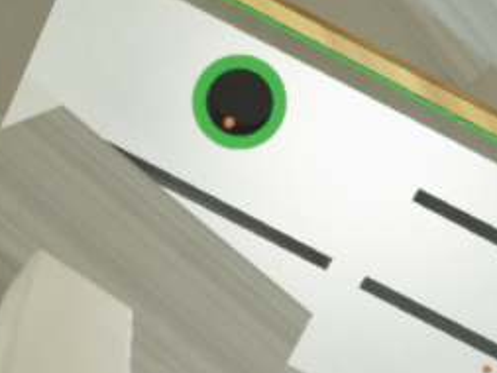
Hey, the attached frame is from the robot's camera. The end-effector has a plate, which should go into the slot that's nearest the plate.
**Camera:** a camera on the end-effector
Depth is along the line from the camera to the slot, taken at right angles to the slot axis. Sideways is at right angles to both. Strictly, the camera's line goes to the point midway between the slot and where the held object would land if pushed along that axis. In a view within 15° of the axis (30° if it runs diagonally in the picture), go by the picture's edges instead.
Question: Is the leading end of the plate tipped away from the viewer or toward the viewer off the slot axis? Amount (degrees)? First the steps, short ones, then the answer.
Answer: Leading end at [184, 212]
30 mm back along its center line: [134, 254]
If it were straight, that would be at [161, 254]
The difference has a component of 13.3 px away from the viewer
At about 5.45 px/mm, that's 13.3 / 5.45 = 2.4 mm
Its rear end leans asin(2.4 / 30) = 5° that way, so its leading end points toward the viewer
=> Toward, 5 deg
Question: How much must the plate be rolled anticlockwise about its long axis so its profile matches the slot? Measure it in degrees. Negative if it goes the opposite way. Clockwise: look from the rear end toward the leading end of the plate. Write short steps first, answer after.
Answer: Across its leading end, its midline runs from [62, 110] to [308, 315]
Matched to the slot, that would run from [49, 134] to [324, 293]
So it's rolled about 11° clockwise
=> 11
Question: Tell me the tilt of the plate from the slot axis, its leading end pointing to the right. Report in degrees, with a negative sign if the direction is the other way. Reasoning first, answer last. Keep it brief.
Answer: Leading end at [184, 212]
30 mm back along its center line: [134, 254]
If it were straight, that would be at [161, 254]
The difference has a component of 23.5 px to the left
At about 5.77 px/mm, that's 23.5 / 5.77 = 4.1 mm
Its rear end leans asin(4.1 / 30) = 8° that way, so its leading end points to the right
=> 8
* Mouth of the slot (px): [192, 193]
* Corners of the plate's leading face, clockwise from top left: [65, 106], [311, 311], [304, 319], [59, 114]
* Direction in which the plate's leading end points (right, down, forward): [0.31, -0.31, 0.90]
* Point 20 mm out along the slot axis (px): [179, 216]
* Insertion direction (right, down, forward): [0.15, -0.31, 0.94]
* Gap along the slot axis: 16.1 mm
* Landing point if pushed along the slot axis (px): [194, 194]
